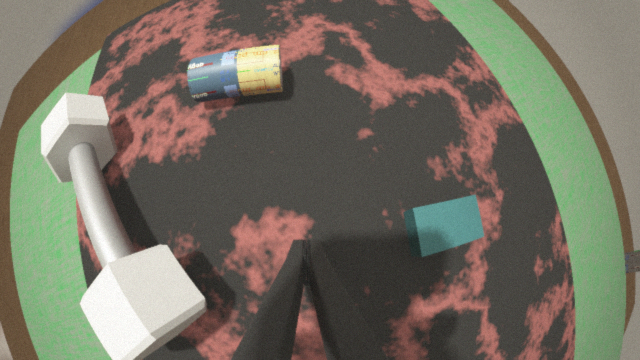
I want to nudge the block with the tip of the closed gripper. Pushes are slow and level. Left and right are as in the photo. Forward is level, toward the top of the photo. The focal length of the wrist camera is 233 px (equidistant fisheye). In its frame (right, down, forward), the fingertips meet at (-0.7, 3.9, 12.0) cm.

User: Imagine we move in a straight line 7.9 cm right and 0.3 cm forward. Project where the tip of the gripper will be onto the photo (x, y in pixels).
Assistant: (438, 241)

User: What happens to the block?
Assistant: It slides, and turns counterclockwise by about 10° (seen from above).
